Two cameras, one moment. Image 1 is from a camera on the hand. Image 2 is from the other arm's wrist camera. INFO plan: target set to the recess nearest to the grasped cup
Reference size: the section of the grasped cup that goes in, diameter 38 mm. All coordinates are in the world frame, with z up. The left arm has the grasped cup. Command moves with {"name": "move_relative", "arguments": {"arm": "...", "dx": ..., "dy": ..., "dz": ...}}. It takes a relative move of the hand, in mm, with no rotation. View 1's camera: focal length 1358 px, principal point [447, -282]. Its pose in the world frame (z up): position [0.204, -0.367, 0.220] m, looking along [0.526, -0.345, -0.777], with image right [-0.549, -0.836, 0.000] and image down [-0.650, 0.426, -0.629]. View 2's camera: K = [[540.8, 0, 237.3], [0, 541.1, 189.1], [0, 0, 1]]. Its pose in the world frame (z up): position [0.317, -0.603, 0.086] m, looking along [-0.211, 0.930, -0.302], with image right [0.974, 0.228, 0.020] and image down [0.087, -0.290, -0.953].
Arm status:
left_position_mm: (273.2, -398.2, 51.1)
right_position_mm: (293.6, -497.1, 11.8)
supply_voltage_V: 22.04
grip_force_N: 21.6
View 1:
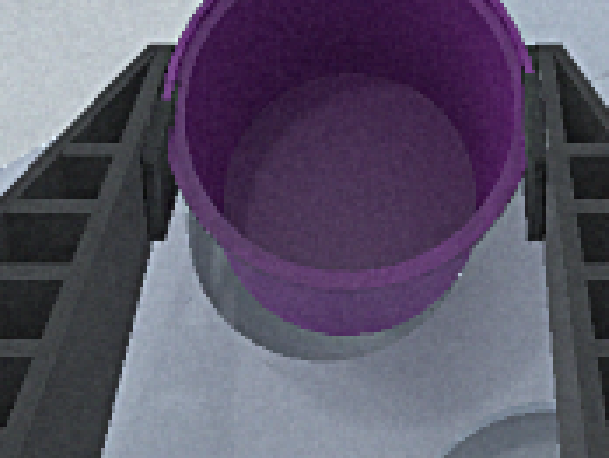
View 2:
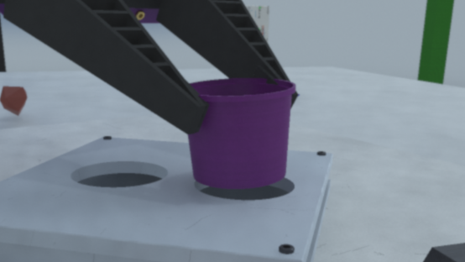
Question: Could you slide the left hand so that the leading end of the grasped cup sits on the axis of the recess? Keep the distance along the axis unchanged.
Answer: {"name": "move_relative", "arguments": {"arm": "left", "dx": 1.6, "dy": 2.6, "dz": 0.0}}
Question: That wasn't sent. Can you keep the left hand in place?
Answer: {"name": "move_relative", "arguments": {"arm": "left", "dx": 0.0, "dy": 0.0, "dz": 0.0}}
